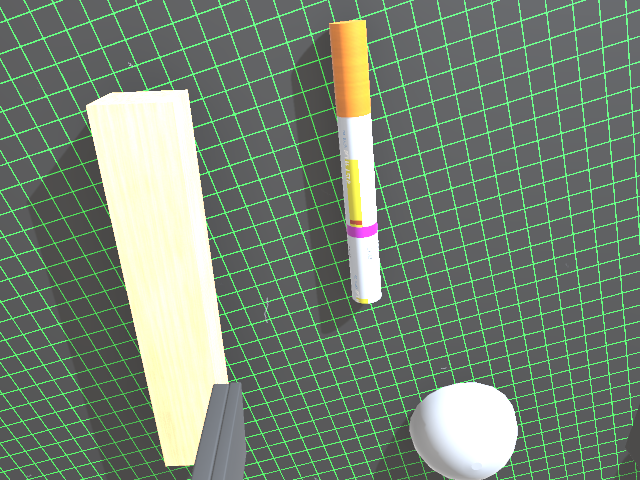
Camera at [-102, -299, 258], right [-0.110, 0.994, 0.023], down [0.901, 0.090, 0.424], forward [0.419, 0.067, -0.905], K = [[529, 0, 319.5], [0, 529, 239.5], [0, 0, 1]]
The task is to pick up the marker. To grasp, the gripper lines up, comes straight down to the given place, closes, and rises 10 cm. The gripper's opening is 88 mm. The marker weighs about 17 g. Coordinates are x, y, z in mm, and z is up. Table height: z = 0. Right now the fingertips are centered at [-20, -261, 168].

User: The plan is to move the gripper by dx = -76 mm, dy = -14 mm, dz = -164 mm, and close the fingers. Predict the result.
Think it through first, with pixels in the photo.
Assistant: Open fingertips: [260, 14] and [458, 15]
Their height above the table: 4 mm
Way in: clear.
The fingers overlap it by 12 mm from their tips.
Width at the pads: 16 mm
Once gripped, the pads press on it head-on.
Weight: about 17 g
Center of mass: [358, 173], 67 mm horizontally from the middle of where it's gripped
The pads can hold that.
Answer: It's held firmly, and lifts cleanly.

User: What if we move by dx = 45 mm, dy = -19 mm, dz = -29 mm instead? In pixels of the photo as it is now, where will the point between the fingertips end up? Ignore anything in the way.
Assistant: [329, 454]

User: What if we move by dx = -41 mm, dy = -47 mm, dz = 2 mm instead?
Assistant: [235, 232]
